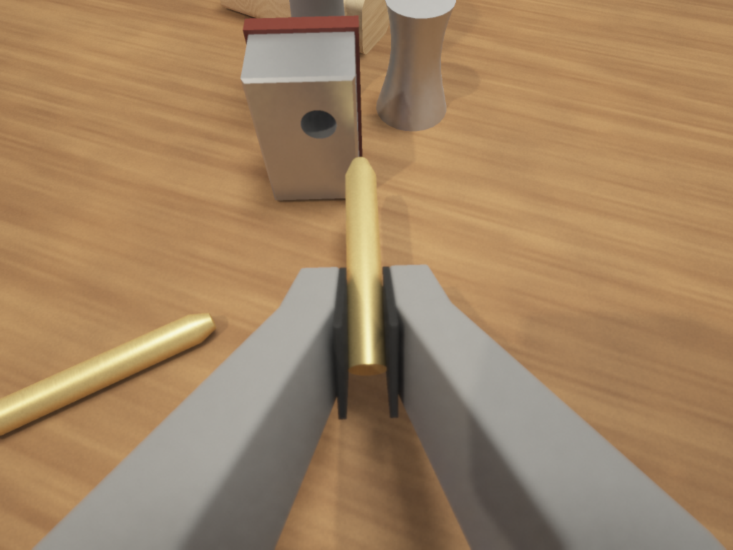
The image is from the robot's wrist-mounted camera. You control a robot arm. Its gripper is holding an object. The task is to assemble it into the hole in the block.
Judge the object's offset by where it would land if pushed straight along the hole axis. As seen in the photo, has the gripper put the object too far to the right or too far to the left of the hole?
It has put it too far to the right.
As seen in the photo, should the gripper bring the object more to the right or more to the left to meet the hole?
It should bring it more to the left.
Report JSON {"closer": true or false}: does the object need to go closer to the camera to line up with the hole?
{"closer": true}
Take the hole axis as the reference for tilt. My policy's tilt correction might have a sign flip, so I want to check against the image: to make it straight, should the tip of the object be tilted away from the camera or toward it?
The tip should be tilted away from the camera.
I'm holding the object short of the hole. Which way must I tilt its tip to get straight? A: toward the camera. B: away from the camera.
B
